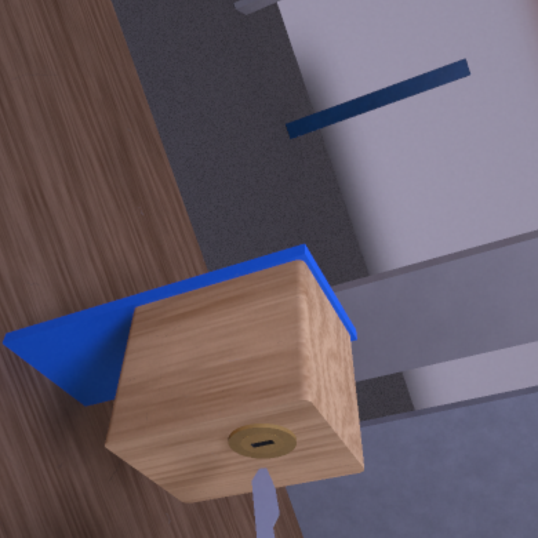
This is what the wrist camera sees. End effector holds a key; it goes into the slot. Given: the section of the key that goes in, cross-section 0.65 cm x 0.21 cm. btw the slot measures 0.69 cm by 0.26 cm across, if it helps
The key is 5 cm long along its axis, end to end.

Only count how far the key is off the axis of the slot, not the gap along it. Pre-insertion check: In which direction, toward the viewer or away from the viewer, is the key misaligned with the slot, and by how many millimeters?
Toward the viewer, 6.3 mm

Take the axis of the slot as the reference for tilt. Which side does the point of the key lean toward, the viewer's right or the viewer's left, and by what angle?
The viewer's left, 7.0°

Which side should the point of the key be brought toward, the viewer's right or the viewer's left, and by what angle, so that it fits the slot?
The viewer's right, 7.0°

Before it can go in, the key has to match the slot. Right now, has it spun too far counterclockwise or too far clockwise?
clockwise

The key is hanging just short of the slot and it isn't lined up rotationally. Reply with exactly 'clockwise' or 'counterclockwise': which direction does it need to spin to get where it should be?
counterclockwise
